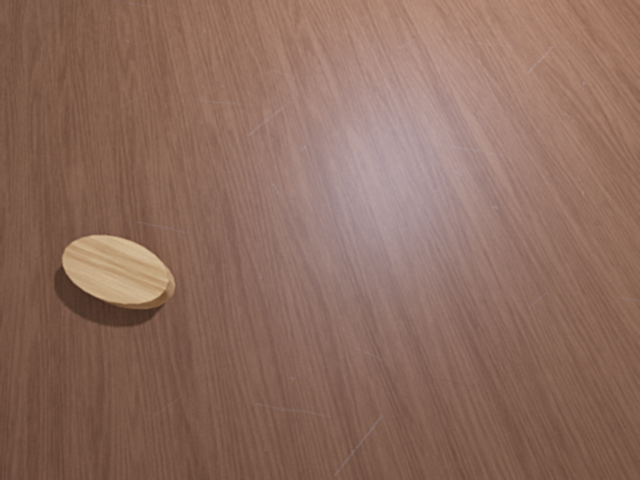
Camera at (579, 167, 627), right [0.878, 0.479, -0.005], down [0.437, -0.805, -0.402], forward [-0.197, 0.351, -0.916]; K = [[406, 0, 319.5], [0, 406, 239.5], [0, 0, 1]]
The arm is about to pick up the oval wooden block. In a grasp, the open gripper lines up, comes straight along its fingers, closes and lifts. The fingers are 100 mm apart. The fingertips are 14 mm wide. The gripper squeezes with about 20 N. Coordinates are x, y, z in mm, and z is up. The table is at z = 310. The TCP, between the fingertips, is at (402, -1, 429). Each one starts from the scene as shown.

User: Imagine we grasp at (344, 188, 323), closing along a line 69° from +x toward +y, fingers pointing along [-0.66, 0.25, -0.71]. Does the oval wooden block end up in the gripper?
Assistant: No

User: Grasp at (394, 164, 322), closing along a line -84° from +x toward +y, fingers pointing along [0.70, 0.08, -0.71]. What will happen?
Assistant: It's held firmly, and lifts cleanly.

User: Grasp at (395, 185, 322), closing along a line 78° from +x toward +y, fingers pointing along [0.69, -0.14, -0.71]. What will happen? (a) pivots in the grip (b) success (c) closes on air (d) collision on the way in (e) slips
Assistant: b

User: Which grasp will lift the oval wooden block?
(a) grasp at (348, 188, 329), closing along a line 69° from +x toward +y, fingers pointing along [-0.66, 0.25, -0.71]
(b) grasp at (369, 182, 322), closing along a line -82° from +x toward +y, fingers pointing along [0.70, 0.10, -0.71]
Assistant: (b)

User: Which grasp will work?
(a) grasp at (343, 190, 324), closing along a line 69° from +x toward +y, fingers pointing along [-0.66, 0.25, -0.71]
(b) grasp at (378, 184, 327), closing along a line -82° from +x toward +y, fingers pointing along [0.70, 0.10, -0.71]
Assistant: (b)

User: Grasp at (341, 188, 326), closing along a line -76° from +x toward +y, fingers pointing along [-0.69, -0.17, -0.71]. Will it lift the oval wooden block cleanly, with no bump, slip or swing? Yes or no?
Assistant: No

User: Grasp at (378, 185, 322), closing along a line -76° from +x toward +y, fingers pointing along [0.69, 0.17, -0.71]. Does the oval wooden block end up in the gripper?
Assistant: Yes.
